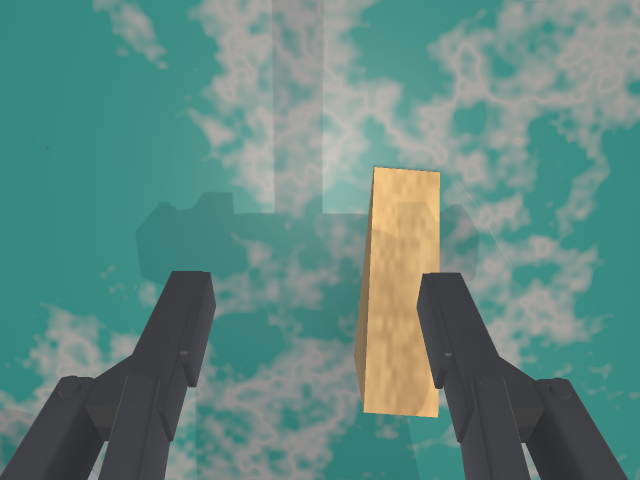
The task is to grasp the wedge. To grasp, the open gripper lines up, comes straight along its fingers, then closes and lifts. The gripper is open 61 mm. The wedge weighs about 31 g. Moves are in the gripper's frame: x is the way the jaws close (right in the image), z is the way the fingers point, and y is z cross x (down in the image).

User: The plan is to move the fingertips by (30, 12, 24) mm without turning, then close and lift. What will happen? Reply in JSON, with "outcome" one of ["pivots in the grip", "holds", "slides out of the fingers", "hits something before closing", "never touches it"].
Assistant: {"outcome": "never touches it"}
